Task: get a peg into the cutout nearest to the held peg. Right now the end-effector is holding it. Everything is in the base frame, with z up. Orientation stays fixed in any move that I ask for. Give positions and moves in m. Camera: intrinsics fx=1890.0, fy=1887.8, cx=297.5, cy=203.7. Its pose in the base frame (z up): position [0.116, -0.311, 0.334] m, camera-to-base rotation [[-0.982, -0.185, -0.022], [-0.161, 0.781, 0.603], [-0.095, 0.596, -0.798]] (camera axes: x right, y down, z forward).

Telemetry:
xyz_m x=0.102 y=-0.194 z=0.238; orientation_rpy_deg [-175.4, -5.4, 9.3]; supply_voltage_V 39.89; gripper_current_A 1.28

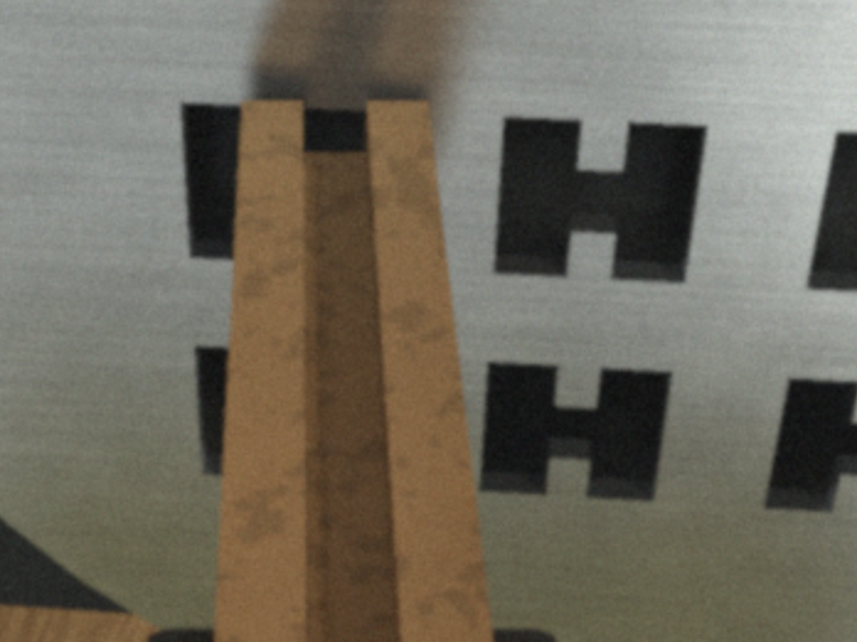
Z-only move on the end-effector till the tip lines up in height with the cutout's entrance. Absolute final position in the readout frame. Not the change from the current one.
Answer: x=0.102 y=-0.194 z=0.235
